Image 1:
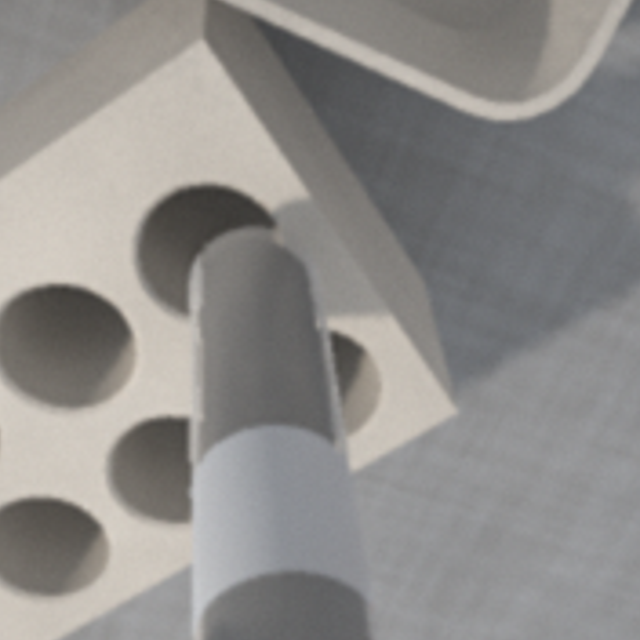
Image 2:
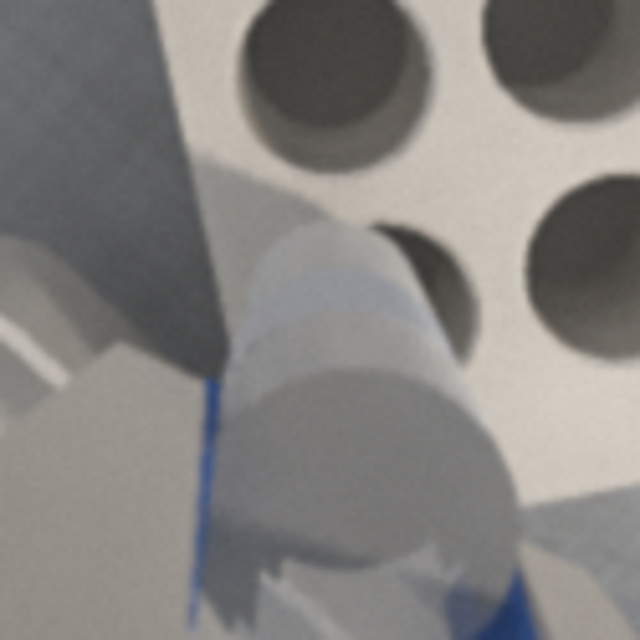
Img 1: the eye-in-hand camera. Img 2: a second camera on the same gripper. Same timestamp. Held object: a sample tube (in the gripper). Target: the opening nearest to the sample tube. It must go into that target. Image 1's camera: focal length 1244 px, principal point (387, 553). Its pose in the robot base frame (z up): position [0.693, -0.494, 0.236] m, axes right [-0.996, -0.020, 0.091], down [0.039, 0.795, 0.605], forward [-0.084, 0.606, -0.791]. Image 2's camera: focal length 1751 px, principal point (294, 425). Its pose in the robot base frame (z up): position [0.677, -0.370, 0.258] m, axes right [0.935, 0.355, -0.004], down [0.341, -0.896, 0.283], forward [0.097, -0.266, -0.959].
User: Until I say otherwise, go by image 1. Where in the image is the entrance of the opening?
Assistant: (212, 257)

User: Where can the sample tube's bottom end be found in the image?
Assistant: (255, 283)

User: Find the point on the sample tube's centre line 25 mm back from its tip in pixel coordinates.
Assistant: (262, 373)

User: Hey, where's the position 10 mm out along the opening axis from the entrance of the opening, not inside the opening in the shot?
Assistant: (210, 284)

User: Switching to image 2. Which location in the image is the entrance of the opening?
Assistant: (379, 318)

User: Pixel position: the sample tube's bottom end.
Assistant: (333, 304)

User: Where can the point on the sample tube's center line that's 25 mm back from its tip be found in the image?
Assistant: (336, 336)

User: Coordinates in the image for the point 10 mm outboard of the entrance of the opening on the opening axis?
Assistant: (383, 337)

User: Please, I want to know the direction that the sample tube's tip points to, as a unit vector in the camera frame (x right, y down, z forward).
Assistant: [0.01, -0.20, 0.98]

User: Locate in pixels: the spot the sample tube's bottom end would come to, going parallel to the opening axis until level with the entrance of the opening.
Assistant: (332, 290)

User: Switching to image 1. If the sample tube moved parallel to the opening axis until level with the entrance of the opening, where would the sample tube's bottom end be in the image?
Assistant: (254, 262)

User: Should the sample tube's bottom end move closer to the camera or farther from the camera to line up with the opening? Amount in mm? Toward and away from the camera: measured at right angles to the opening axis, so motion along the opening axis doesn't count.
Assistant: 0.6 mm closer

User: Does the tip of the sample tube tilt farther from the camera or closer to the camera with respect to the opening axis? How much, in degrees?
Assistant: 4.3° closer

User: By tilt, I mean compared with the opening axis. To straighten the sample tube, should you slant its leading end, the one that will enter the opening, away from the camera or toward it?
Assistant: away

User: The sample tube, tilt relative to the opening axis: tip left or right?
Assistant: Left

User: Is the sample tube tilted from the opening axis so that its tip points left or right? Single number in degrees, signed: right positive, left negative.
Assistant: -2.3
